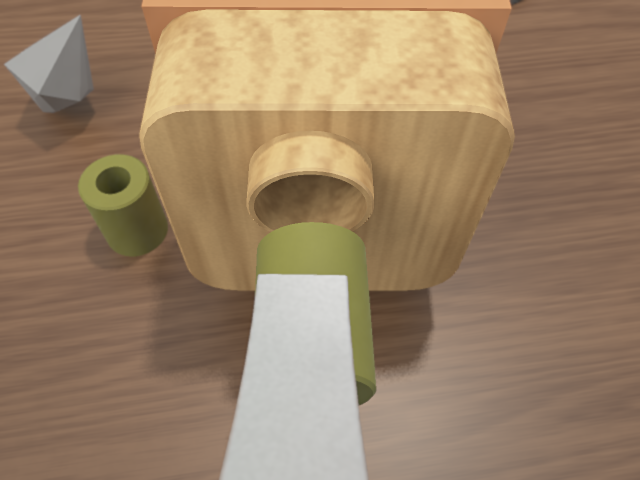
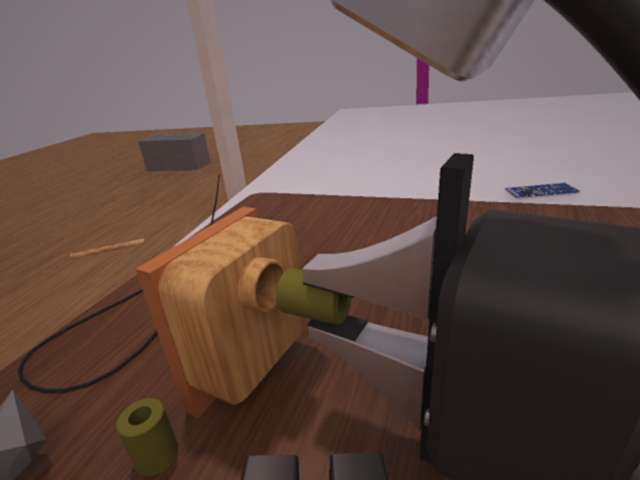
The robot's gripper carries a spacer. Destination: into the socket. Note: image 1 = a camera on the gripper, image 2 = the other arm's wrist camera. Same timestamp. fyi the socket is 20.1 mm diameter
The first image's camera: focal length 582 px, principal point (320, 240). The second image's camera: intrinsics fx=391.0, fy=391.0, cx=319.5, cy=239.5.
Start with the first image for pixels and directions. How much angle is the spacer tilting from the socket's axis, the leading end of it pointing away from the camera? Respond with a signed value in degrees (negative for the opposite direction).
2
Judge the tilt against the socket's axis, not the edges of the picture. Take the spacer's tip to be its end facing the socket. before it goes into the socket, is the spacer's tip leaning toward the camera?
no
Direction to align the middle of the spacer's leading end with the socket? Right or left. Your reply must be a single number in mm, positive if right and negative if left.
0
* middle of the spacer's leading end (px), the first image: (311, 252)
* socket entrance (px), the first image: (310, 208)
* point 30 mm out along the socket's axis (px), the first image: (309, 372)
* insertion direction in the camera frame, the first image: [-0.01, -0.86, 0.52]
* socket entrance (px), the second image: (270, 286)
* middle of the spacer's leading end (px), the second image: (288, 290)
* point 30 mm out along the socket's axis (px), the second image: (333, 301)
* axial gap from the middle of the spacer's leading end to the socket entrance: 9 mm
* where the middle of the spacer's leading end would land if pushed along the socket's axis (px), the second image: (270, 286)
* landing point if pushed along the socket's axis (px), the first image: (311, 208)
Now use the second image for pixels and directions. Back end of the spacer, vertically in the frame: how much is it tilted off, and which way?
2°, up
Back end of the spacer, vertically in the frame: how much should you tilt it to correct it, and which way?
2°, down
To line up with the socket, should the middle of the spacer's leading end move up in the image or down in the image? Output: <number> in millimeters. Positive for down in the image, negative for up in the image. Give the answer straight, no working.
0
